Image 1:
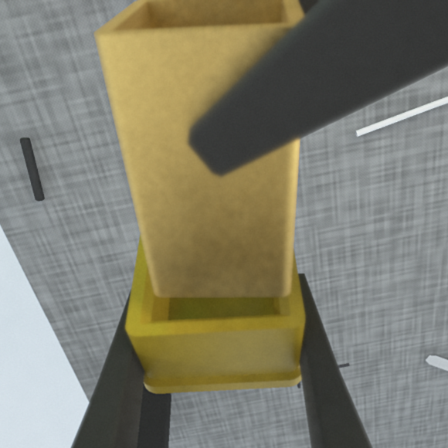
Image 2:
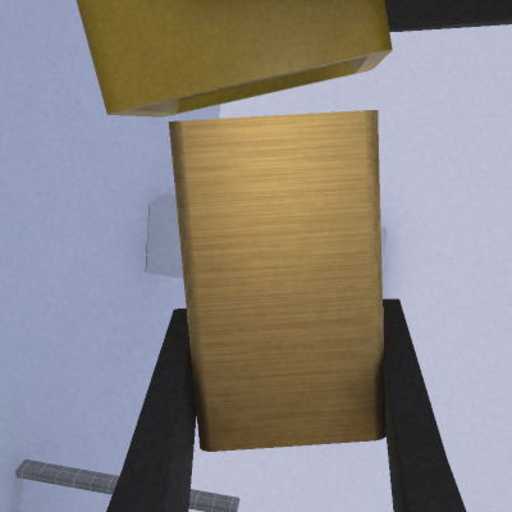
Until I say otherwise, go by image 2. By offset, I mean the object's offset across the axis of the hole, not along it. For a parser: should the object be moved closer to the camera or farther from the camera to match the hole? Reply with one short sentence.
It should be moved farther from the camera.

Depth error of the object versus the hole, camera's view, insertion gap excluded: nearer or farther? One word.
nearer

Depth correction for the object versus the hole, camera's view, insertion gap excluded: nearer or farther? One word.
farther

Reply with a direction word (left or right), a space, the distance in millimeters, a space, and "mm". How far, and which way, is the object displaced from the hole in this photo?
right 1.4 mm

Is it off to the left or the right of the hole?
right

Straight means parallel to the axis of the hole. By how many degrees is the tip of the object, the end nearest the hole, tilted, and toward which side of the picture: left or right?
8.9° to the right

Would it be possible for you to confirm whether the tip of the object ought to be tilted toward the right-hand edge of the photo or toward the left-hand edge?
It ought to be tilted toward the left-hand edge.

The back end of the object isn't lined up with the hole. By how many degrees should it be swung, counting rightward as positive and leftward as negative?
+8.9°
